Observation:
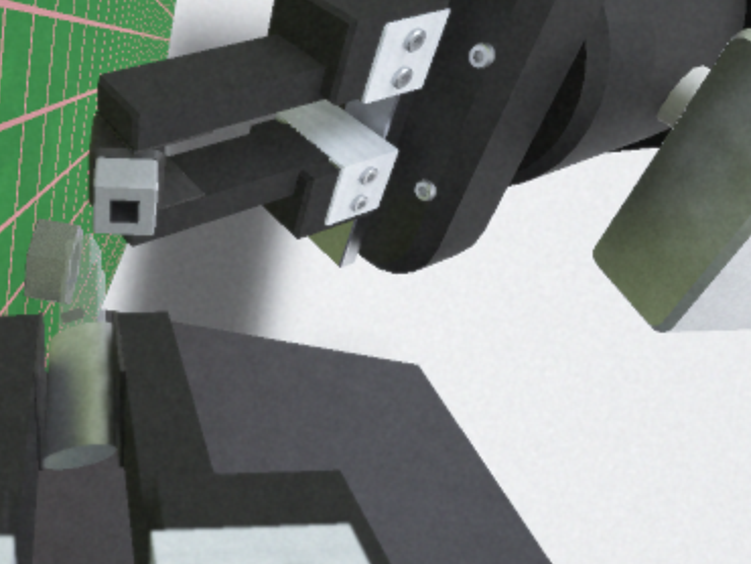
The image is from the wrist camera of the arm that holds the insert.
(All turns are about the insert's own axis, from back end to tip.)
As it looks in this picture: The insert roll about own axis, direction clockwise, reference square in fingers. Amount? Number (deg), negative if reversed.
-25
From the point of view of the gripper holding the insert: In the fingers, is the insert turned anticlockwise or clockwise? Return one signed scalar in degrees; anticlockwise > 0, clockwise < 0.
25
